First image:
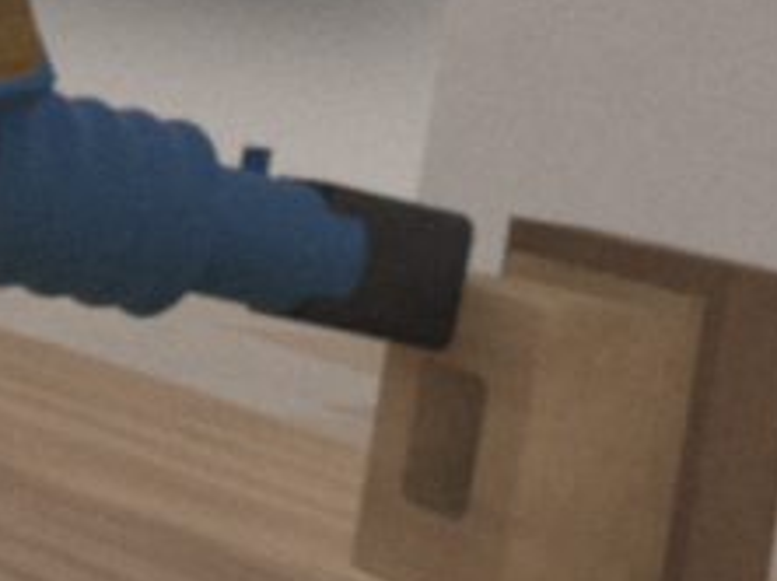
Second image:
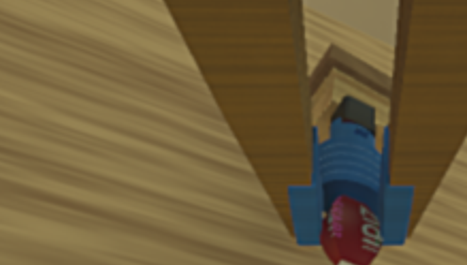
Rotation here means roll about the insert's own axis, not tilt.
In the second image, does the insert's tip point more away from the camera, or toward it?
Away

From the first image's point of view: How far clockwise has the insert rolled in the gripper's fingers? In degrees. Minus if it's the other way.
29
